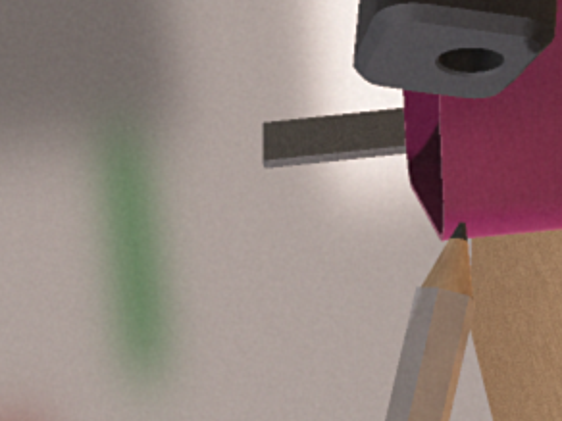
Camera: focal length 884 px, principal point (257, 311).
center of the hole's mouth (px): (470, 62)
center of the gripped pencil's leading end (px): (462, 222)
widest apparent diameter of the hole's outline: 66 px
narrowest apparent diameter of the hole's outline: 26 px
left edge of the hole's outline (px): (438, 62)
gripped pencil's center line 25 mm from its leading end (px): (424, 388)
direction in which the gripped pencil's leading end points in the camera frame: [0.24, -0.97, 0.09]
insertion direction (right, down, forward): [0.11, -0.99, 0.12]
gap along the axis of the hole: 26.2 mm
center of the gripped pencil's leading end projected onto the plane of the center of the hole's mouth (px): (476, 53)

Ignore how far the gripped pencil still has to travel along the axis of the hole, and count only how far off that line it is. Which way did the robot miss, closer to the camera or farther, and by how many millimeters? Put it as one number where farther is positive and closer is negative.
-3.4 mm

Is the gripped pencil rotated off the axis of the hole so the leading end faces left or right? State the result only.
right
